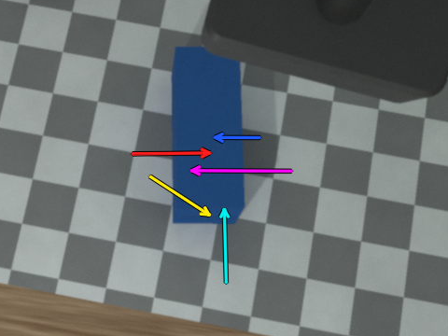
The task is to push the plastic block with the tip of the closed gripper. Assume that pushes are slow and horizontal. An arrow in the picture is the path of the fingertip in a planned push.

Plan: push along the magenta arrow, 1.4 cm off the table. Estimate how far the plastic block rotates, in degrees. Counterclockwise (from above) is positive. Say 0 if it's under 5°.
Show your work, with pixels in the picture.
The push goes from [291, 171] to [191, 170].
In the picture, it goes mostly left.
The center of mass is at [205, 136]. Projected to the push's height, it's at [204, 140].
The push's line passes below the center of mass.
Pushing left, below the center of mass, turns it clockwise.
Answer: -32
